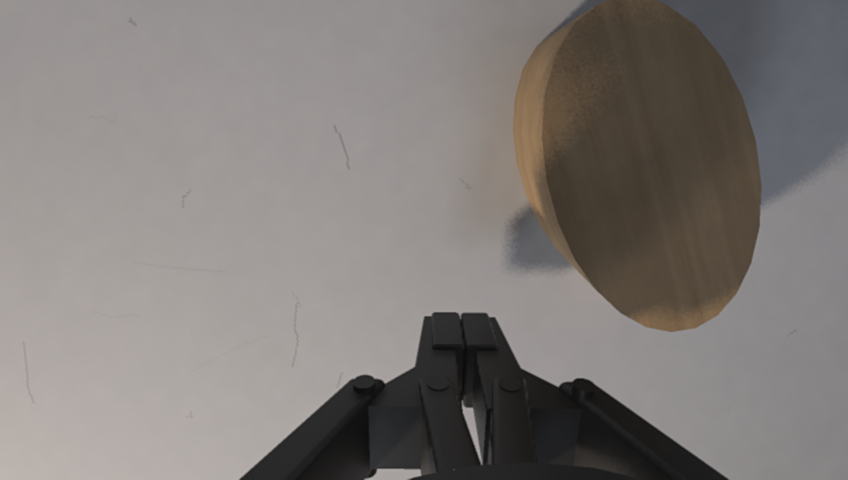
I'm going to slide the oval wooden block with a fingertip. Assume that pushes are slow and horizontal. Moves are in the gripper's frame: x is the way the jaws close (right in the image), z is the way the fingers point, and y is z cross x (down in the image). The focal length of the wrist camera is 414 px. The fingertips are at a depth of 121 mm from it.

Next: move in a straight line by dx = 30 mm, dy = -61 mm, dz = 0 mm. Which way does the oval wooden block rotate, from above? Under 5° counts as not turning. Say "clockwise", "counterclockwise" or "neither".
clockwise

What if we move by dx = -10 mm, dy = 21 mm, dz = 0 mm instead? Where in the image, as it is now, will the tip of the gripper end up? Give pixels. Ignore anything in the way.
(425, 400)
